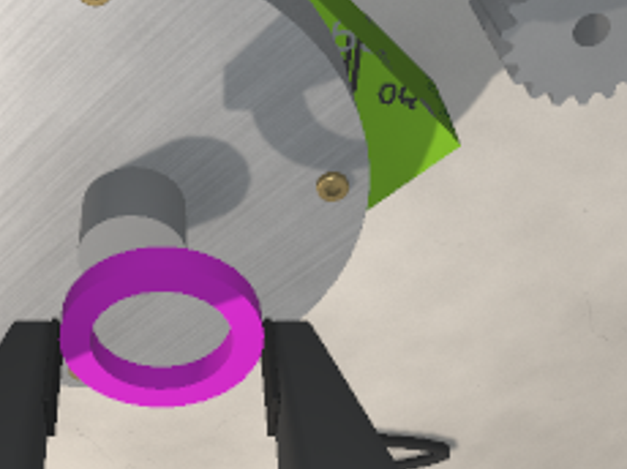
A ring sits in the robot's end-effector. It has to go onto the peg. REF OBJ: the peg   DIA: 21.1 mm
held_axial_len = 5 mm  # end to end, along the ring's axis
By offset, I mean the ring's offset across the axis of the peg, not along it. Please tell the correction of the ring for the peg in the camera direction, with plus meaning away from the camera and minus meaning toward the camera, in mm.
+7.8 mm

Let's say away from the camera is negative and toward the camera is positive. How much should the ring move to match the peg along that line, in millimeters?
-7.8 mm

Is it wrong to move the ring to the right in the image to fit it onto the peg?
Yes

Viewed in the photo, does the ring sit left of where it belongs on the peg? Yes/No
No
